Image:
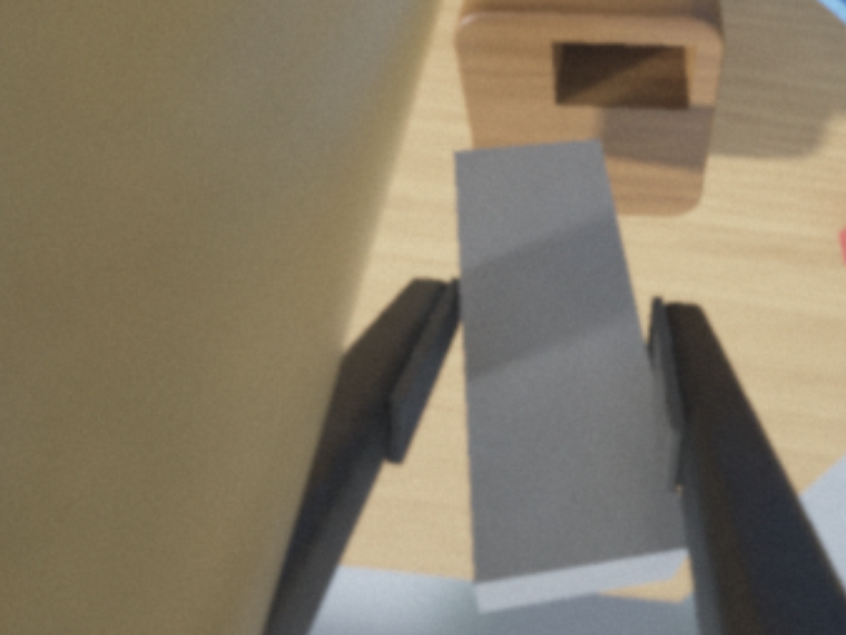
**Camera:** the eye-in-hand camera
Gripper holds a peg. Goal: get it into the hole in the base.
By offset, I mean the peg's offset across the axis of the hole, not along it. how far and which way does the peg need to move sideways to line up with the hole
17.2 mm right
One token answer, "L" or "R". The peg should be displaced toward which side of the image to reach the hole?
R
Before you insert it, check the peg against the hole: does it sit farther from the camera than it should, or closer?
Farther
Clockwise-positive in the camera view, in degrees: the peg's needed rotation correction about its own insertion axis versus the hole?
-3.9°
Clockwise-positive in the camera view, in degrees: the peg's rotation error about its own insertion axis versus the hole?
3.9°
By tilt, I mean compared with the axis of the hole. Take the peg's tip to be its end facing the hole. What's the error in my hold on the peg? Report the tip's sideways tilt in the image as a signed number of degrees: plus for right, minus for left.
-12.5°
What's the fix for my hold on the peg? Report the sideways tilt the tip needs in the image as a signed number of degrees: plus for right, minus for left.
12.5°
